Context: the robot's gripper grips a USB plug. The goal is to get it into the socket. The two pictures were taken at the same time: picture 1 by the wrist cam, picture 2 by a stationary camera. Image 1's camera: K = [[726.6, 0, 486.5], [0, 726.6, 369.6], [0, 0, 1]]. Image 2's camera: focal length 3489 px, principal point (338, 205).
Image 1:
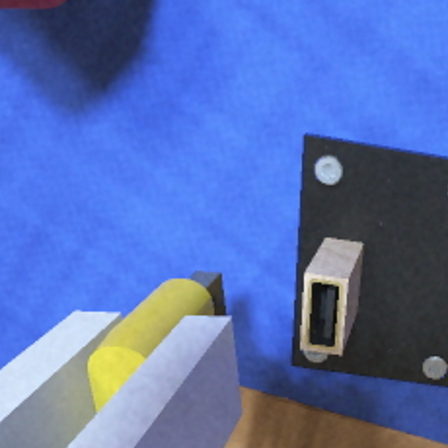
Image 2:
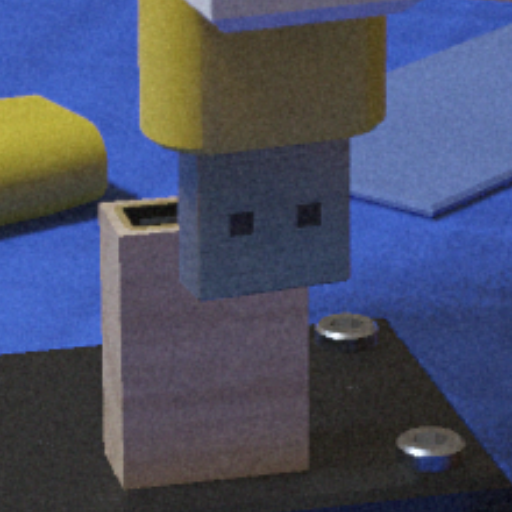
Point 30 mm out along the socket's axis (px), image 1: (287, 394)
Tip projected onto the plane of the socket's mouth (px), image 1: (214, 300)
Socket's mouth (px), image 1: (323, 315)
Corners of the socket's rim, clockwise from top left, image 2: (120, 207), (271, 194), (286, 214), (133, 228)
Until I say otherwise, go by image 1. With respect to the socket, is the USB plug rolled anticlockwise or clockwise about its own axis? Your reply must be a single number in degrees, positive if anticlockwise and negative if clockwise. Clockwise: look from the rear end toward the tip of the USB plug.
+7
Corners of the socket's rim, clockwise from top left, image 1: (312, 281), (339, 285), (334, 347), (308, 343)
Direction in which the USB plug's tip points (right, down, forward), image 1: [-0.02, -0.45, 0.89]
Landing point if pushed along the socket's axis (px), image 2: (264, 297)
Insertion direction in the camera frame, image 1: [-0.02, -0.45, 0.89]
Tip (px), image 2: (264, 282)
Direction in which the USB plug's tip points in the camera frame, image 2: [0.00, 0.94, 0.34]
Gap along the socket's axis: 1.2 mm
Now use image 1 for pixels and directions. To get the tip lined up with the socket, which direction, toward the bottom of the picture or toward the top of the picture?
Down
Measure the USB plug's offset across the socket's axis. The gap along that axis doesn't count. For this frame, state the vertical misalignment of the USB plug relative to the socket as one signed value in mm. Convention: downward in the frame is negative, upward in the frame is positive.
+3.0 mm
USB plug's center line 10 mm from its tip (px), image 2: (264, 154)
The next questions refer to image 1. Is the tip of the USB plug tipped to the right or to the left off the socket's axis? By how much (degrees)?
0°
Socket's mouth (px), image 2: (203, 211)
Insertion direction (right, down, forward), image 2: [0.00, 0.94, 0.34]
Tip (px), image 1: (212, 303)
